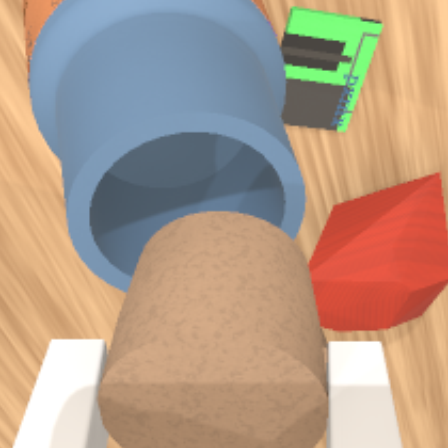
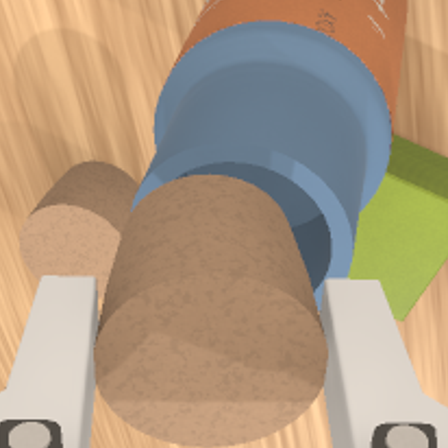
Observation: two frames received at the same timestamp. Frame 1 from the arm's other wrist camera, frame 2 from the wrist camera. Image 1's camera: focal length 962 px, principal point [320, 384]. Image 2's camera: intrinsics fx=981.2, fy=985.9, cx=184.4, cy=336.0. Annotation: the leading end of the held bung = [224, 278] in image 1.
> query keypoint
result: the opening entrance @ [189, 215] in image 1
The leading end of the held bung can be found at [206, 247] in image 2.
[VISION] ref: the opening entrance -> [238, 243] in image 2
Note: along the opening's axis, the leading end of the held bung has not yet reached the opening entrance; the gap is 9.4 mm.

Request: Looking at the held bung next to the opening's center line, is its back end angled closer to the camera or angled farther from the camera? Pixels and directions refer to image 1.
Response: Closer
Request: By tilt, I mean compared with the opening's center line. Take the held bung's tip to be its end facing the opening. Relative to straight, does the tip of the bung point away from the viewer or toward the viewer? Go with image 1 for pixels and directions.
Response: away
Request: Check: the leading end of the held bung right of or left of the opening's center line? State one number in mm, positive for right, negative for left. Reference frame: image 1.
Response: 3.0
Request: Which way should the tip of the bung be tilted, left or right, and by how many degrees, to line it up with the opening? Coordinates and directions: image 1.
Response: Left, 13 degrees
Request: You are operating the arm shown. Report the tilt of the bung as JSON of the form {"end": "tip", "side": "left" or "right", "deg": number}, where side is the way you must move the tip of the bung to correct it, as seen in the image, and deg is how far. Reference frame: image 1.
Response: {"end": "tip", "side": "left", "deg": 13}
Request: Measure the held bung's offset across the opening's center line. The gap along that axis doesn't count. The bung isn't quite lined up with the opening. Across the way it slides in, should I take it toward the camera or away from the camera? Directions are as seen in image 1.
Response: toward
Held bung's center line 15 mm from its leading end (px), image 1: [219, 350]
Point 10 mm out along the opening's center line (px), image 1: [199, 258]
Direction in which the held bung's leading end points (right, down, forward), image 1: [-0.01, -0.76, 0.65]
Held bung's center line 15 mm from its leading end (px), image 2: [208, 311]
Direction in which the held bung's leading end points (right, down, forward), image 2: [0.00, -0.66, 0.75]
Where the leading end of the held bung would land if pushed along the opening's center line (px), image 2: [218, 213]
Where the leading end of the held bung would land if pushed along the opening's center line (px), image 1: [214, 237]
